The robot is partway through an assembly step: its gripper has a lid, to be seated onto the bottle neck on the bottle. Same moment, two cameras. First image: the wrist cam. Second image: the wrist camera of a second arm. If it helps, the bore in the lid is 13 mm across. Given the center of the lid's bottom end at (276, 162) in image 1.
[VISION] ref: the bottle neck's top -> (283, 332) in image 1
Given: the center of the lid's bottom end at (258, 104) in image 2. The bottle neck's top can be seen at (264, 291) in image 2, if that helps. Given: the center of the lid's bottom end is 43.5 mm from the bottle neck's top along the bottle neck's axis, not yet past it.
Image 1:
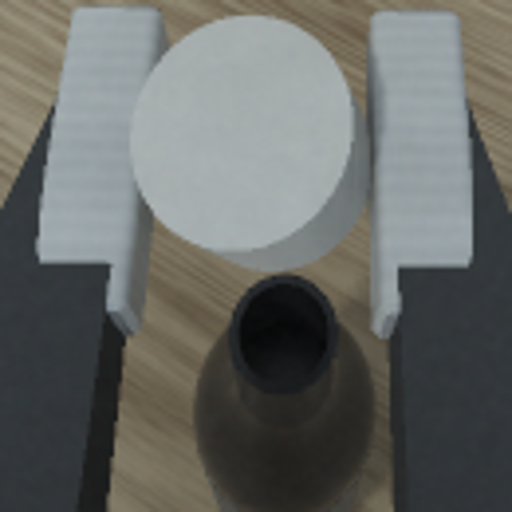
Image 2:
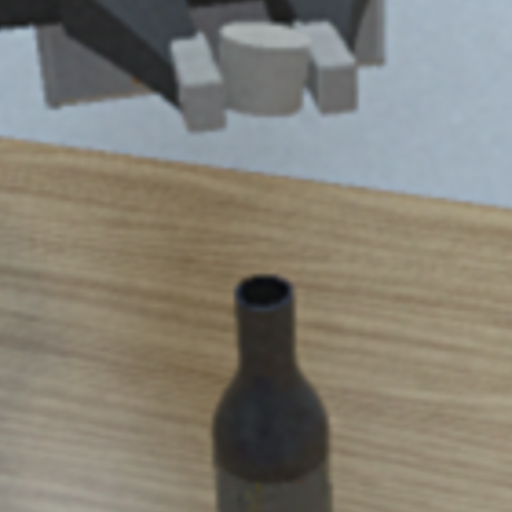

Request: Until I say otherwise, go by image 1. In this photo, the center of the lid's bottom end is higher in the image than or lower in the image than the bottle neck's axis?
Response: higher

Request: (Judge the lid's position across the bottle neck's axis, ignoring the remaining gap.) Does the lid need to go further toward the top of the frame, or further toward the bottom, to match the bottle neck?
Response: Further toward the bottom

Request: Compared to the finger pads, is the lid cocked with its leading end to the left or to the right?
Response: right

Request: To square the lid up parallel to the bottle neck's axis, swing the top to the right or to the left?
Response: right

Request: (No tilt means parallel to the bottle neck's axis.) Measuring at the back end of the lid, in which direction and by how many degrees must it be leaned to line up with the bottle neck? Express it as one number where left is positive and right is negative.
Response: -10°

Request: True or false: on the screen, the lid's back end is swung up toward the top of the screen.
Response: False

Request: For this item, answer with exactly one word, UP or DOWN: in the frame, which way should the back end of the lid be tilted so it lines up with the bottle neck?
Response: UP
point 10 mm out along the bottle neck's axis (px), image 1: (282, 306)
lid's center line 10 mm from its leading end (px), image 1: (248, 134)
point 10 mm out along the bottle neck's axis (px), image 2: (262, 250)
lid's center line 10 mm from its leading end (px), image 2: (264, 49)
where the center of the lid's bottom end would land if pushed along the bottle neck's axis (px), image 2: (267, 295)
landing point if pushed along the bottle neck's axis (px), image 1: (280, 316)

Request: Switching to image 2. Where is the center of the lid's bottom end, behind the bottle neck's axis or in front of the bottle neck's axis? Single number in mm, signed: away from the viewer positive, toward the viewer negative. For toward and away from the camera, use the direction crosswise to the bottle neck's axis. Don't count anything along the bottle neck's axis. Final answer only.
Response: -1.5
